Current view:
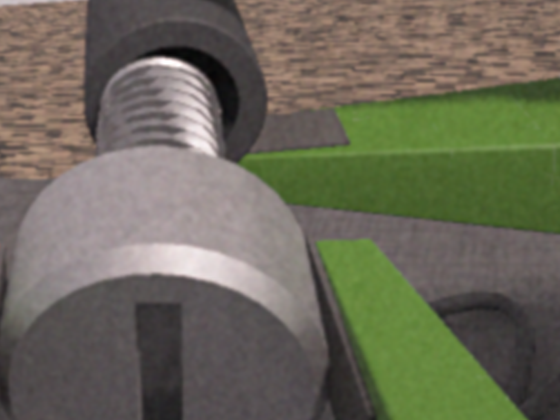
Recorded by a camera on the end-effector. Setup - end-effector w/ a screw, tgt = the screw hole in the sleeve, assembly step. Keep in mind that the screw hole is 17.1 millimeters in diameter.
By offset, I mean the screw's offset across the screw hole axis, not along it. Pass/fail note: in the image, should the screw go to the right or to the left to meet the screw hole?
To the right

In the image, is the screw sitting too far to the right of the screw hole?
No

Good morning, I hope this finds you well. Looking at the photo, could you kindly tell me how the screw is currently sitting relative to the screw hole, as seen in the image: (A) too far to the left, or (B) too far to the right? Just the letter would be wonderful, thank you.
A

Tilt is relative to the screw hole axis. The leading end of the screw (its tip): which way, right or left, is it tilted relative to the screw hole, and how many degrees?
Right, 4°

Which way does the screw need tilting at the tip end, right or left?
Left

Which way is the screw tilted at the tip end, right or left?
Right

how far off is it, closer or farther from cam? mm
closer, 0.7 mm

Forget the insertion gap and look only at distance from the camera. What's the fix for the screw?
Move it away from the camera.

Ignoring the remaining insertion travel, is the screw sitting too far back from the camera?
No.

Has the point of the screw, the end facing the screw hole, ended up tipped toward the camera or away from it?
Toward the camera

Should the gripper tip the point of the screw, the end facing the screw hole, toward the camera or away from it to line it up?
Away from it
